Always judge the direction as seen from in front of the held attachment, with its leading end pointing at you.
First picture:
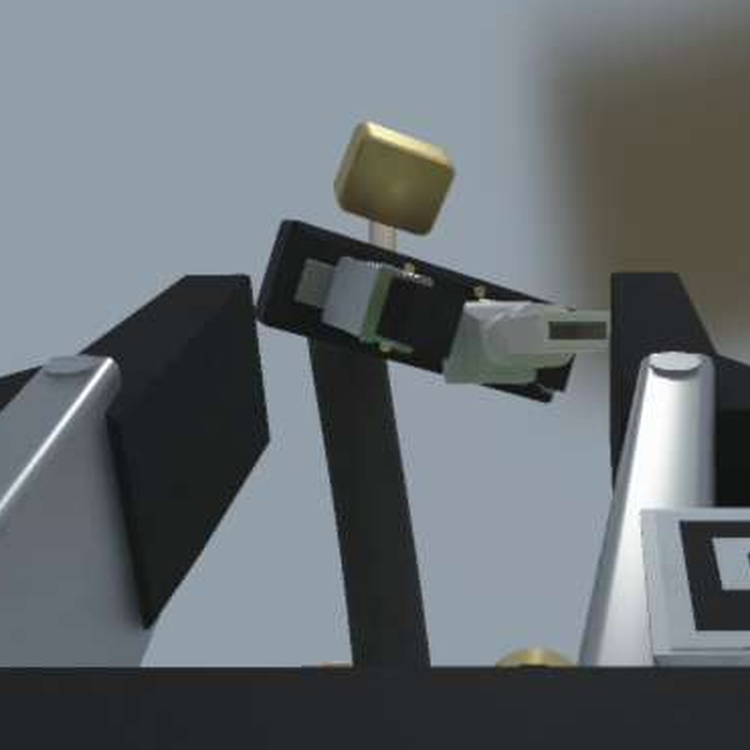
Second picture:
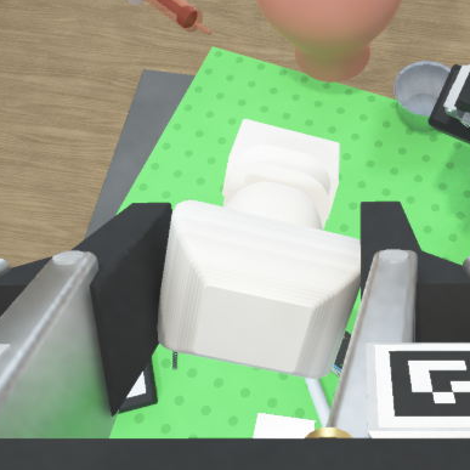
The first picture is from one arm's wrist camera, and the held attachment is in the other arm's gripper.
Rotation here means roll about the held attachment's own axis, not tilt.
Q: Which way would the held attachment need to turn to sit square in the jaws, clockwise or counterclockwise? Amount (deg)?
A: Clockwise, 16°
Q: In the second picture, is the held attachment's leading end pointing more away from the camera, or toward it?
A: Away
